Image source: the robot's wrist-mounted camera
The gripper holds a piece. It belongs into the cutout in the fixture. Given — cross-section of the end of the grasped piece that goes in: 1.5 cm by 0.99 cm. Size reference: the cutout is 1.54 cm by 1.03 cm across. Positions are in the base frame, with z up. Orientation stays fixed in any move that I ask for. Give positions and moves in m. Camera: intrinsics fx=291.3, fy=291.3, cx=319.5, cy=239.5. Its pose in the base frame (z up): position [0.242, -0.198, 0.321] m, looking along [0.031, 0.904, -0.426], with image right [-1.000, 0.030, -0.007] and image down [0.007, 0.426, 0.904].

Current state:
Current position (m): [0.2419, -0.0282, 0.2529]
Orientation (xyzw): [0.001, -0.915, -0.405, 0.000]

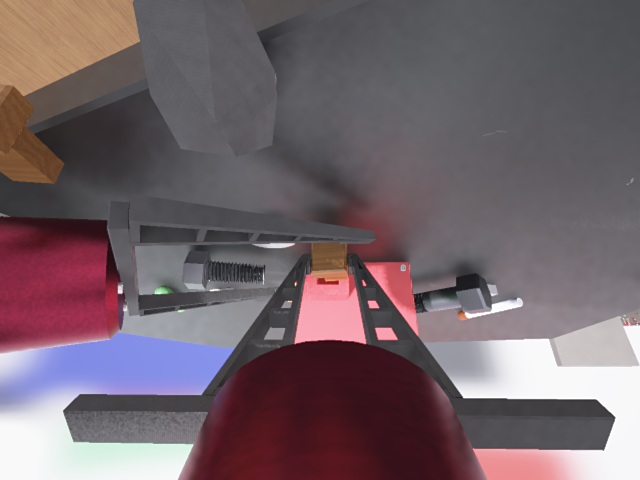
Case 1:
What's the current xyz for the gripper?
[0.2419, -0.0282, 0.2529]

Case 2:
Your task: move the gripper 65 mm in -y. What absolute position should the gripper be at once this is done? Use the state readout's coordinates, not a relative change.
[0.2419, -0.0932, 0.2529]

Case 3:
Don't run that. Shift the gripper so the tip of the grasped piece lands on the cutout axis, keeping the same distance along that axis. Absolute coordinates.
[0.2482, -0.0280, 0.2532]
